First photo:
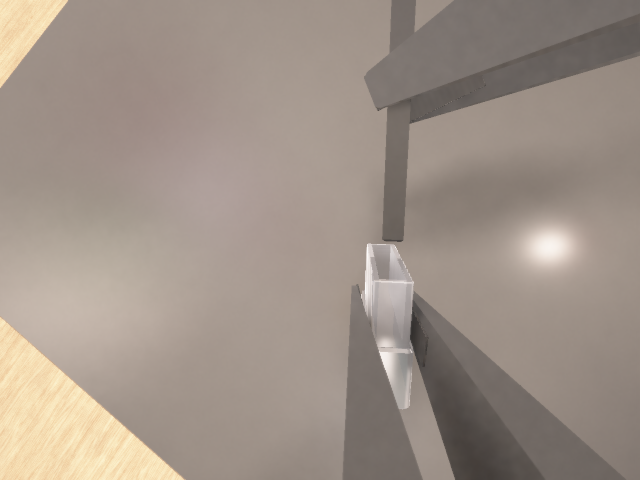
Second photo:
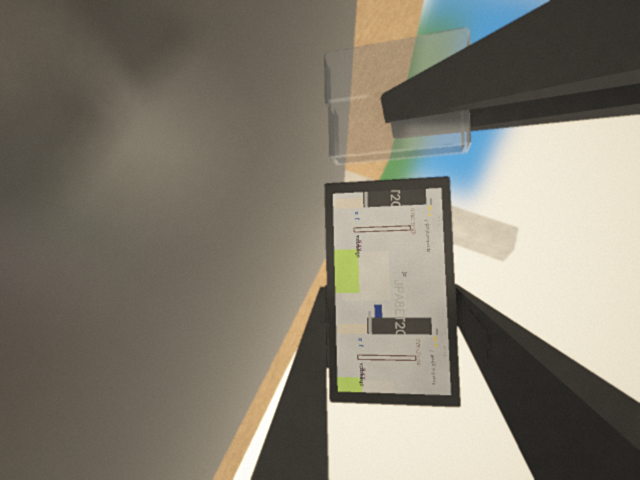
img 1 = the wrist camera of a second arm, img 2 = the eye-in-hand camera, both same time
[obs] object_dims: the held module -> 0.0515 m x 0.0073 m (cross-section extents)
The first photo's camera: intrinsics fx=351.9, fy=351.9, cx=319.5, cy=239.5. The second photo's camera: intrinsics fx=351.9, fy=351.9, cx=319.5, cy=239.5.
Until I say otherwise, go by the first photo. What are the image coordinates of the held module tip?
[393, 228]

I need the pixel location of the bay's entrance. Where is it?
[385, 259]

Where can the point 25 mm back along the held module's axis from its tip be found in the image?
[396, 168]

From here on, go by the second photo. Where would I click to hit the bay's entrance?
[397, 155]

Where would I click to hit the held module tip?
[385, 181]

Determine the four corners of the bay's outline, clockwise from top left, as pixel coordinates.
[334, 157], [464, 144], [462, 152], [339, 163]

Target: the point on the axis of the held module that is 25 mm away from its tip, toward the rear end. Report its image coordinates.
[387, 239]

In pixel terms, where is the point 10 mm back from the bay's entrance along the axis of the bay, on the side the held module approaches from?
[398, 177]

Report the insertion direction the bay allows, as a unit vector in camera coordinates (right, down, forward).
[-0.01, -1.00, 0.08]

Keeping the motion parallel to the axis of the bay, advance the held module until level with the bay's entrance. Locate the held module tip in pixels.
[384, 154]

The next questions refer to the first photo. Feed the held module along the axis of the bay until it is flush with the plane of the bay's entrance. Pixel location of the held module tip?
[391, 256]

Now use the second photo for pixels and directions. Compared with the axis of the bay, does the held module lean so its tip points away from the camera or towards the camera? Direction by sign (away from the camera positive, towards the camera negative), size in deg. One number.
-0.7

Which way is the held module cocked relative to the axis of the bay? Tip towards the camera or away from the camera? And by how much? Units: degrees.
0.7° towards

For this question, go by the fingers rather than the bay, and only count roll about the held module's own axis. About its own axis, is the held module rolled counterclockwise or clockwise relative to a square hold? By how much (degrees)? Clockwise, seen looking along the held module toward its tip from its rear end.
8.2° counterclockwise

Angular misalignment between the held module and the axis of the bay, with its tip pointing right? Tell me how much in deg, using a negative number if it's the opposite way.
-0.3

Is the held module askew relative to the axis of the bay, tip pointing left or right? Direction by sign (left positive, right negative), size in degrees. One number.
+0.3

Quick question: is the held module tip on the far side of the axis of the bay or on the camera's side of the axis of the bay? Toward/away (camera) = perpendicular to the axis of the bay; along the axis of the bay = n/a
camera's side

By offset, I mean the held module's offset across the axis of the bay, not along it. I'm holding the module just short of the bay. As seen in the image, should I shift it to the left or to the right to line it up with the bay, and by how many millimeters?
To the right, 5.4 mm

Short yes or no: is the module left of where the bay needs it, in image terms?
Yes

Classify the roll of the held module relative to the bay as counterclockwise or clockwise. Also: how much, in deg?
6.5° clockwise

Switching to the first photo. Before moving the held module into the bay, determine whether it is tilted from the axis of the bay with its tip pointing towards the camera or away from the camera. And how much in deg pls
0.4° away
